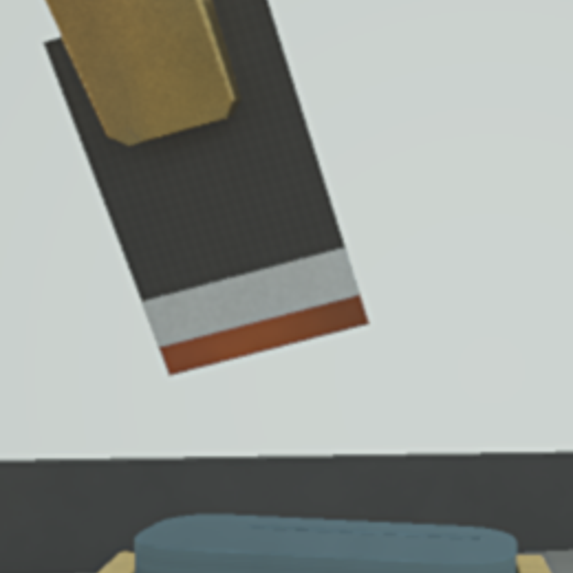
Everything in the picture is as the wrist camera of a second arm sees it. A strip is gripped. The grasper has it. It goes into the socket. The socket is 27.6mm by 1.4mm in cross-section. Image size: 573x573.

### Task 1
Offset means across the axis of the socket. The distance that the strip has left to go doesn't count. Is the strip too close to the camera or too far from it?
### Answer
Too far
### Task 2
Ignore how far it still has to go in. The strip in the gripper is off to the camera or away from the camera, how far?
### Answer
Away from the camera, 11.1 mm.
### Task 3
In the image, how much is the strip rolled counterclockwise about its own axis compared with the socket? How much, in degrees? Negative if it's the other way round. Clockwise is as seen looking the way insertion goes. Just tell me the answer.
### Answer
0
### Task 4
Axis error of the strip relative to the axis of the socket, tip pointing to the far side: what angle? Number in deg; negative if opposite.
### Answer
11
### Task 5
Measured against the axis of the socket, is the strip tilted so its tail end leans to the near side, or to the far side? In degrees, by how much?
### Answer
Near side, 11°
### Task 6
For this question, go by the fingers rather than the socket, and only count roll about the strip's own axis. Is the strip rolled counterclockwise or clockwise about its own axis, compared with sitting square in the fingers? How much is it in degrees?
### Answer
0°
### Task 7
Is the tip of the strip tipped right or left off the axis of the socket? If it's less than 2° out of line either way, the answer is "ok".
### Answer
Right
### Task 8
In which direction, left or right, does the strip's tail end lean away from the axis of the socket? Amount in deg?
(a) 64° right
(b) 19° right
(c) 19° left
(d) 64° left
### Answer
c
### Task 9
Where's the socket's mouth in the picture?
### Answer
x=364, y=532
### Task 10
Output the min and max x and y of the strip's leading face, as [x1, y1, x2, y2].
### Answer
[173, 324, 365, 375]
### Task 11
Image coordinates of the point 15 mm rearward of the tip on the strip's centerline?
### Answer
x=229, y=236
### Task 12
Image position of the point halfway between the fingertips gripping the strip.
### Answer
x=184, y=129
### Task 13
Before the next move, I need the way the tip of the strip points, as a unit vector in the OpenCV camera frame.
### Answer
[0.26, 0.92, 0.28]
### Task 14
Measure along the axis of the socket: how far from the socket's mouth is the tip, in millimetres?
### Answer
20.8 mm
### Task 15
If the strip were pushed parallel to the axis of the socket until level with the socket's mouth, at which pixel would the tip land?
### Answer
x=264, y=512
